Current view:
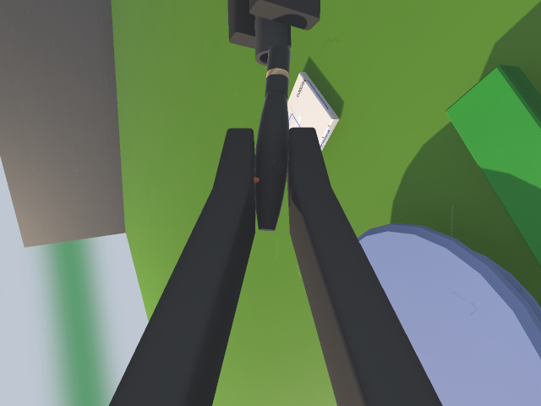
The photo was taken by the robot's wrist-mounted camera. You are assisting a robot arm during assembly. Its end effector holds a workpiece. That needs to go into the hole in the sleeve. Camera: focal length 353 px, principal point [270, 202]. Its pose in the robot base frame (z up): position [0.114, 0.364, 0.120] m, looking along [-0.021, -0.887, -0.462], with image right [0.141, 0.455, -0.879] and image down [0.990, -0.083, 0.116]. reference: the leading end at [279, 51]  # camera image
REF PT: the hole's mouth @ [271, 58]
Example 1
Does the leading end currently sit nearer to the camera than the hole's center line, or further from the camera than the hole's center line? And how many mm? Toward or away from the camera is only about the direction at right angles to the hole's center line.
nearer, 8 mm

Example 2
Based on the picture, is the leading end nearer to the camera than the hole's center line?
yes

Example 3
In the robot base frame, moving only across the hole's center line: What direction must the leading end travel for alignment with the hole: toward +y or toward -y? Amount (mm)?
-y, 9 mm

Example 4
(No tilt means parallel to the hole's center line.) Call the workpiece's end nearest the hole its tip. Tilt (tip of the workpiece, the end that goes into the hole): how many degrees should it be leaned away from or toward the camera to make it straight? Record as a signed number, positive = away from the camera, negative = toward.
-6°

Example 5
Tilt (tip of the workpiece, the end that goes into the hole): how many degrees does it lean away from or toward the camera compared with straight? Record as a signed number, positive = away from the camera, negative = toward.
6°

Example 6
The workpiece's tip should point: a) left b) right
a

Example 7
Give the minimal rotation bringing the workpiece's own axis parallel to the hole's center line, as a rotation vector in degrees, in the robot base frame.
[0, 7, -3]

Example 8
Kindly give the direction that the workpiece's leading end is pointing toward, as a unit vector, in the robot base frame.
[-0.96, -0.05, -0.26]

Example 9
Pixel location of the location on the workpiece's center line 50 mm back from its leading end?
[268, 210]

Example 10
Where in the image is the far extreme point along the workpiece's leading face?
[279, 58]

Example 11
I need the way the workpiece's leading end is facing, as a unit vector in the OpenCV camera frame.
[0.07, -0.98, 0.19]

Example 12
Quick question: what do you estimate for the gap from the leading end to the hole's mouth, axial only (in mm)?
2 mm

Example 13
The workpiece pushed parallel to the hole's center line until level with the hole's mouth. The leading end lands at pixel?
[279, 45]
